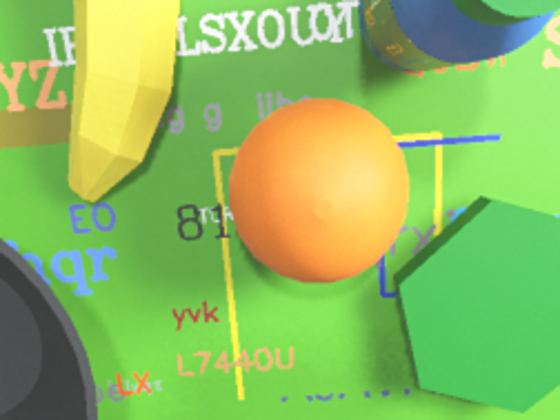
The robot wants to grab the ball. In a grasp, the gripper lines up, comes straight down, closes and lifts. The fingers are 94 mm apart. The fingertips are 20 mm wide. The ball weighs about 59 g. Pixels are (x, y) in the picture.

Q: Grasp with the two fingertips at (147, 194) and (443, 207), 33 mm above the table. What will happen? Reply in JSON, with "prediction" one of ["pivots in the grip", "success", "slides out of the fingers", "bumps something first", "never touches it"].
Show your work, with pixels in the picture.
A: Way in: clear.
The fingers overlap it by 24 mm from their tips.
Width at the pads: 55 mm
Once gripped, the pads press on it about 10° from head-on.
Weight: about 59 g
Center of mass: (318, 194), 2 mm horizontally from the middle of where it's gripped
The pads can hold that.
Answer: {"prediction": "success"}
